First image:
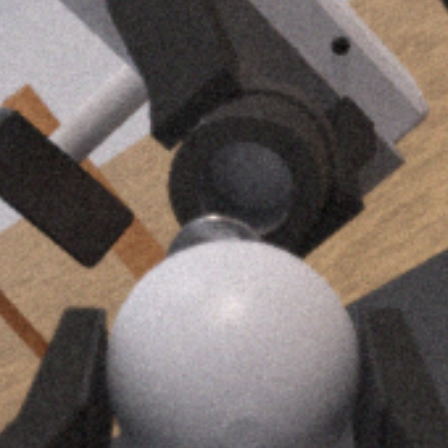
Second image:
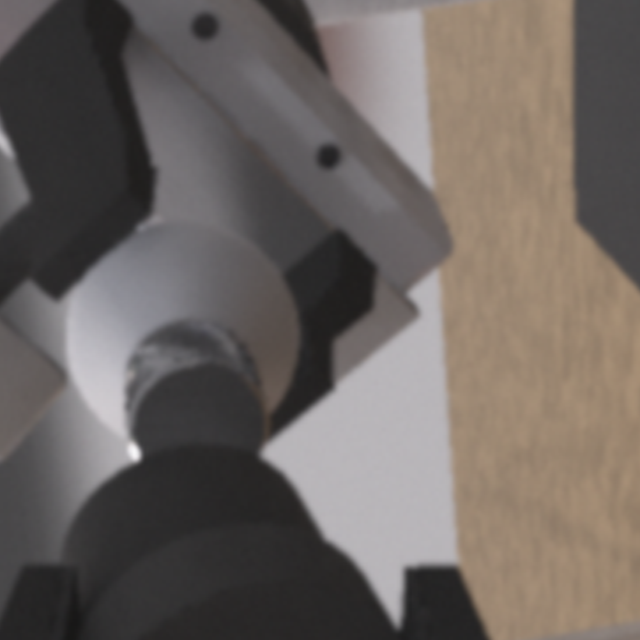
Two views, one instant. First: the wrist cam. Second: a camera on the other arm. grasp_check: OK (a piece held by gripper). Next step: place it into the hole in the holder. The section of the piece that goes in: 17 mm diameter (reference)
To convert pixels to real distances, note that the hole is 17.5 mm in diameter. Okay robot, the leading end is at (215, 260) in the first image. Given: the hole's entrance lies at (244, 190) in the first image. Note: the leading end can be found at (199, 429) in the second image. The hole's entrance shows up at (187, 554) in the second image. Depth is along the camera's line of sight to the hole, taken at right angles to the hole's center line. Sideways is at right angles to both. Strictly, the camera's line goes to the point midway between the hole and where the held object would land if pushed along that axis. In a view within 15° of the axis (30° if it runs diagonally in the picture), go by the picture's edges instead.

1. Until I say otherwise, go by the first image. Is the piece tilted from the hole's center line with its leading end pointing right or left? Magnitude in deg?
12 deg left
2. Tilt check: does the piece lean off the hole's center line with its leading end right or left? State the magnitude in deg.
12 deg left
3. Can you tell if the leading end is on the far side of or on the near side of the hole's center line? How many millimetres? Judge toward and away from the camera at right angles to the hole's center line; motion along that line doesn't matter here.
9.4 mm to the far side
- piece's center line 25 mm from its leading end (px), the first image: (226, 326)
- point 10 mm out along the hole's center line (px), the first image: (236, 207)
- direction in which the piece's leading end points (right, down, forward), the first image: [-0.08, -0.30, 0.95]
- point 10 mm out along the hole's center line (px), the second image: (167, 506)
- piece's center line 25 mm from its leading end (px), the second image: (187, 362)
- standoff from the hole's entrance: 12.1 mm
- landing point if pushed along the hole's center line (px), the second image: (225, 482)
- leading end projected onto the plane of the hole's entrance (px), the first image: (226, 237)
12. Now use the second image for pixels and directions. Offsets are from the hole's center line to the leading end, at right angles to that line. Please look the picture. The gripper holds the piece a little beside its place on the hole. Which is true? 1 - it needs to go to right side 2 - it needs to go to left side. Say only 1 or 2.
2
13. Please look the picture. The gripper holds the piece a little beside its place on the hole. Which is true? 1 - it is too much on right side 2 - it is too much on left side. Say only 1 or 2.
1
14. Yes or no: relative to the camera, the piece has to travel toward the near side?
No
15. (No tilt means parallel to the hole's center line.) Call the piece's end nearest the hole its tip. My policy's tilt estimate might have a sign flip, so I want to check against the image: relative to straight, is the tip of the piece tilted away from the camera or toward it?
The tip is tilted toward the camera.
